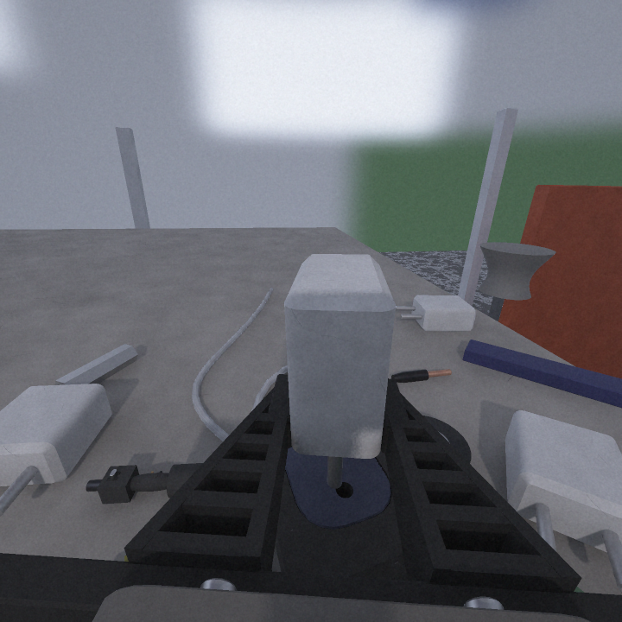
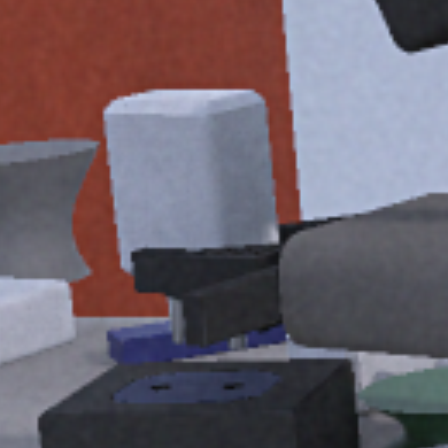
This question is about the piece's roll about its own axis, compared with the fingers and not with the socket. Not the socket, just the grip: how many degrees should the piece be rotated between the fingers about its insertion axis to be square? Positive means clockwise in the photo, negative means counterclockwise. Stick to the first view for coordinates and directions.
-2°

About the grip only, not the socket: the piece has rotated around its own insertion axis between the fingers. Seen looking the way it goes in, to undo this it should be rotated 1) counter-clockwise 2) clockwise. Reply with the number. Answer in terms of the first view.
1

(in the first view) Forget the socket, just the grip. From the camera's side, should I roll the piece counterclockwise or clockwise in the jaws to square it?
counterclockwise

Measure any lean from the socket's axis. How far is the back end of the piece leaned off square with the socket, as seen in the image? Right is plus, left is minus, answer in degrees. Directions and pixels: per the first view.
-2°

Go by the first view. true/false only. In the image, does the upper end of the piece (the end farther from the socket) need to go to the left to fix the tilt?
false

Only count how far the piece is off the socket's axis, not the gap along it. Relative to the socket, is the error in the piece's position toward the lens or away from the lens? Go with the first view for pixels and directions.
Toward the lens

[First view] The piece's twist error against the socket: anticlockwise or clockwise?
The twist error is clockwise.

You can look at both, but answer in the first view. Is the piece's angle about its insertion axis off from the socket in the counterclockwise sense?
No.
